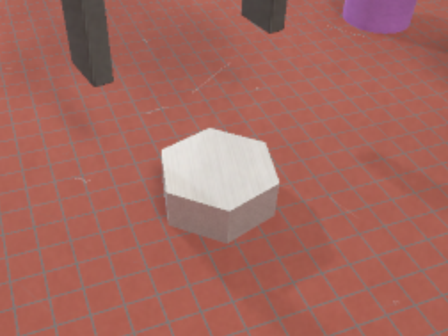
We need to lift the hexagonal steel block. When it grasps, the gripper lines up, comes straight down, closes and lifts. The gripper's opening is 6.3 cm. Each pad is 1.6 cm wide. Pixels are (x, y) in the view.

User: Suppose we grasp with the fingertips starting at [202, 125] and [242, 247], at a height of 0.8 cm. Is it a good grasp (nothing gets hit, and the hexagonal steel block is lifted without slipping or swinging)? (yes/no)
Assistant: yes
